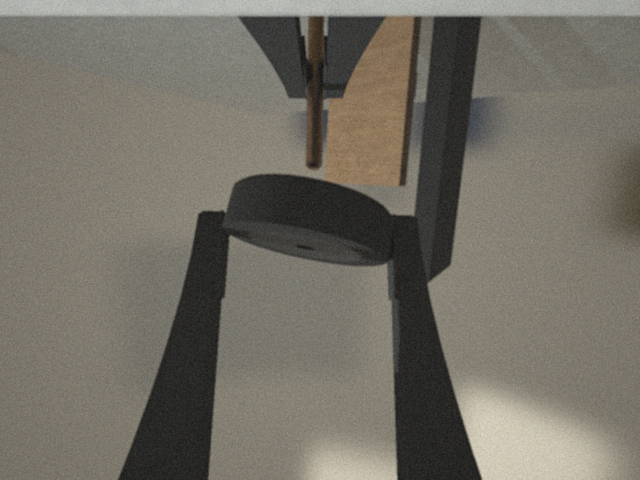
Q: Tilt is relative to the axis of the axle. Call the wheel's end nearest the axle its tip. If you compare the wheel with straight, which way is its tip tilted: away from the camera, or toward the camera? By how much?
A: Away from the camera, 6 degrees
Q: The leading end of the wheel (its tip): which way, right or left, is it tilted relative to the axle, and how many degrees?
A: Right, 11°
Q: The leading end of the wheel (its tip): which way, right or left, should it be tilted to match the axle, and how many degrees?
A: Left, 11°
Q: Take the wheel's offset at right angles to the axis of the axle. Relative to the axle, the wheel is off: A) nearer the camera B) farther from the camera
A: A
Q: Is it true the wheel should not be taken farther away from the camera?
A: No
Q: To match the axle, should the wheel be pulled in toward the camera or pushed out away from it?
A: Pushed out
